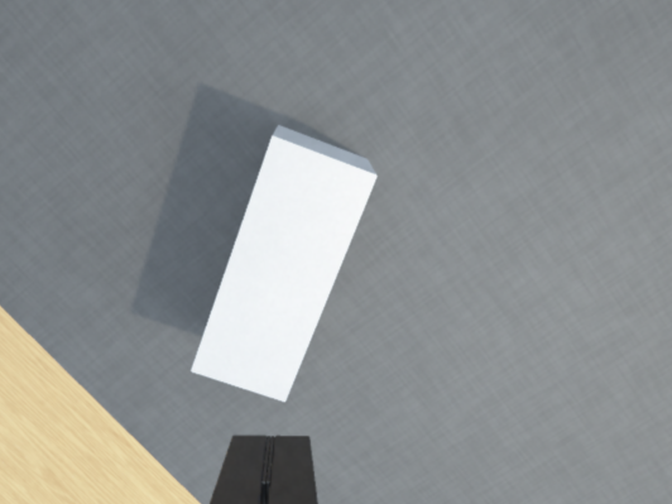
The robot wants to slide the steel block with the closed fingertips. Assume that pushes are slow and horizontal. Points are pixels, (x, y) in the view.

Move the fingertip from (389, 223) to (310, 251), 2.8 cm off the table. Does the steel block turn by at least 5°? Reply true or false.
true
